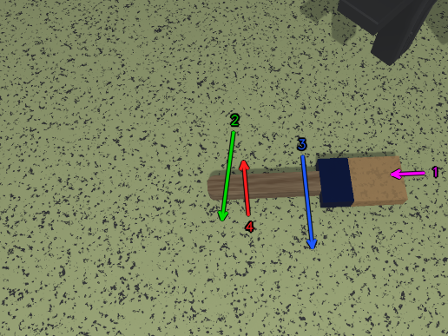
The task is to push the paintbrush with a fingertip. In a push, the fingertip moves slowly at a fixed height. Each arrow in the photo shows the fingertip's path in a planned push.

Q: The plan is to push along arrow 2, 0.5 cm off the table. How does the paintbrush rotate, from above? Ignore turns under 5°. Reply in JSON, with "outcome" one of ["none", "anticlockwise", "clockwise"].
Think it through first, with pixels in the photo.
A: The push goes from (233, 132) to (222, 219).
In the photo, it goes mostly down.
The center of mass is at (320, 183).
The push's line passes left of the center of mass.
Pushing down, left of the center of mass, turns it counterclockwise.
Answer: {"outcome": "anticlockwise"}
